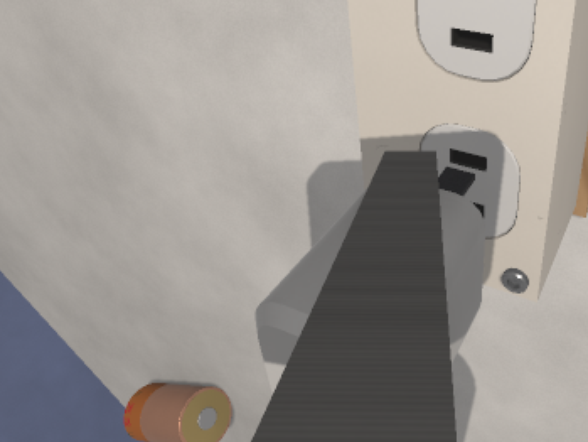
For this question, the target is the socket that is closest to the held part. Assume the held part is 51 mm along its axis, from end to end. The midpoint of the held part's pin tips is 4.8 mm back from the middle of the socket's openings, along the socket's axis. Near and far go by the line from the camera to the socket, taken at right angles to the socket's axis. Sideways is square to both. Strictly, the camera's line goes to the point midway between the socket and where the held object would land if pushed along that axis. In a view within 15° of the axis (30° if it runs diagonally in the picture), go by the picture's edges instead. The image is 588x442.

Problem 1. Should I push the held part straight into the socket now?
Yes. It's lined up and straight, so guide it straight in.
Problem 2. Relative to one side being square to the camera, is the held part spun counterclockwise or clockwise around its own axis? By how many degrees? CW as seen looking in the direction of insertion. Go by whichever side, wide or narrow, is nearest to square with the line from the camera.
25° counterclockwise
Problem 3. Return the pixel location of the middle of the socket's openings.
(467, 184)
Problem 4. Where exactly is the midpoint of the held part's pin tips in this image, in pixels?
(460, 196)
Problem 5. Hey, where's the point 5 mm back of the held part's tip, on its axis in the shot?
(451, 210)
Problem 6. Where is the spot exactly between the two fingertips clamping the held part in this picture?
(413, 247)
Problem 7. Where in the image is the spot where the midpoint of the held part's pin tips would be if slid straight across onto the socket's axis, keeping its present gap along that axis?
(458, 196)
